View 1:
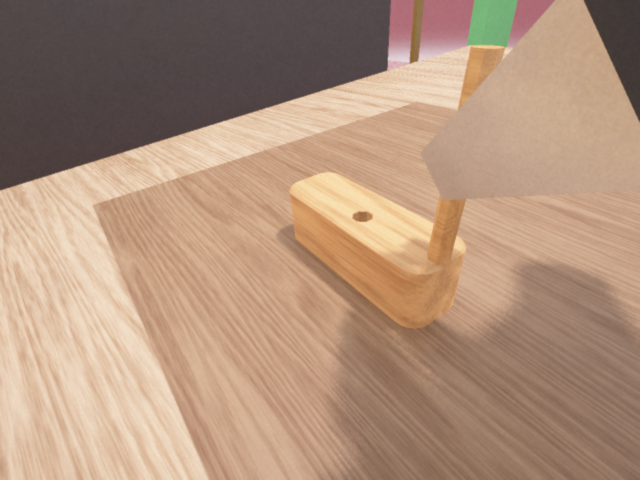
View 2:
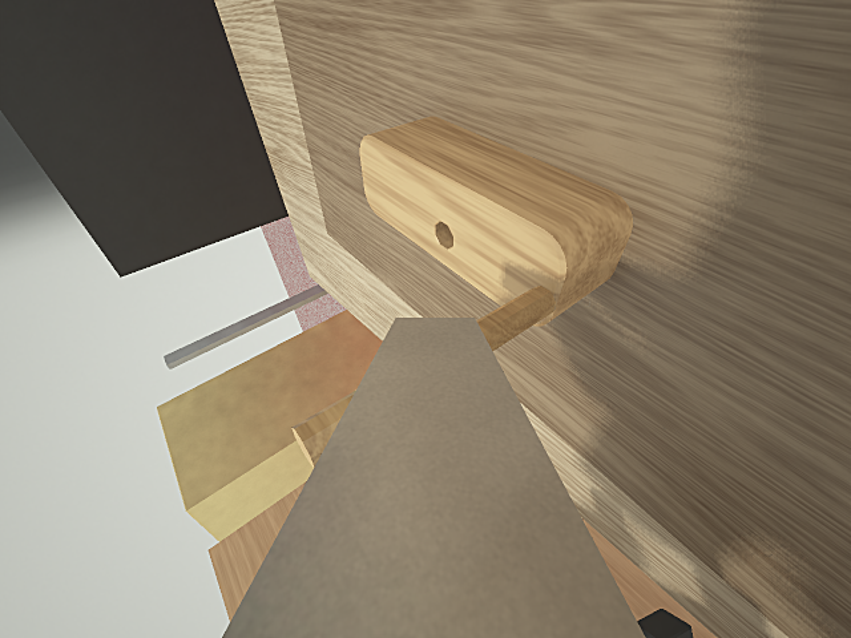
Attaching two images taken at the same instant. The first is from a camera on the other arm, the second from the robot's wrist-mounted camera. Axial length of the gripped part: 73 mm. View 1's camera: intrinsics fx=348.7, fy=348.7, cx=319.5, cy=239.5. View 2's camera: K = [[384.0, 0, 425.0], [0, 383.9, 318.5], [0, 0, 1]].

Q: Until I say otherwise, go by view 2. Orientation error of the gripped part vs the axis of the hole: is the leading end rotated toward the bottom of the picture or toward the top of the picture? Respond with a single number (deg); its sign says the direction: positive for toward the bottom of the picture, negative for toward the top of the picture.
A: +2

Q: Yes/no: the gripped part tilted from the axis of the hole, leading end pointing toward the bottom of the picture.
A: Yes

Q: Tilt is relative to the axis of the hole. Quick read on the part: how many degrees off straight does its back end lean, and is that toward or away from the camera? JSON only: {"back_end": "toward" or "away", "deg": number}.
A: {"back_end": "toward", "deg": 3}

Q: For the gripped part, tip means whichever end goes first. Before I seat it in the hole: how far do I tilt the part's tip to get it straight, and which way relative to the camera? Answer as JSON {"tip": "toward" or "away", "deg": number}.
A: {"tip": "toward", "deg": 3}

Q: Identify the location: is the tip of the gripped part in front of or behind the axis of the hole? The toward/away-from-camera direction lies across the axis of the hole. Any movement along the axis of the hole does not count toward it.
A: In front

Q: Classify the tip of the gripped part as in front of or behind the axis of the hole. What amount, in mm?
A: 29 mm in front

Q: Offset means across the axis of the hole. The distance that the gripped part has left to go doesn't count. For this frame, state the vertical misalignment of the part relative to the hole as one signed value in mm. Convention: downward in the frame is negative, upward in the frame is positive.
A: -33 mm
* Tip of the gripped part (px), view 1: (438, 258)
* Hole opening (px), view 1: (362, 215)
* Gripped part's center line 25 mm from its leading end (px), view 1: (451, 201)
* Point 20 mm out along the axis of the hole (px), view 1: (362, 177)
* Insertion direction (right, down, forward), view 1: [0.06, 0.81, 0.59]
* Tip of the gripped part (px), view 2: (542, 300)
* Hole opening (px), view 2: (443, 235)
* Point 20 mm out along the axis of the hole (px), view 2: (396, 258)
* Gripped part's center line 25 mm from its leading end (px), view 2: (480, 338)
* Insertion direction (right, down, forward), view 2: [0.78, -0.46, 0.43]
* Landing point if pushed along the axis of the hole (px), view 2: (543, 299)
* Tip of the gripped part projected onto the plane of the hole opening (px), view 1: (438, 259)

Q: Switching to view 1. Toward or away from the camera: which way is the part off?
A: Toward the camera

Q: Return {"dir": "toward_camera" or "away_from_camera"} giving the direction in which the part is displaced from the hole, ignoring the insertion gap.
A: {"dir": "toward_camera"}
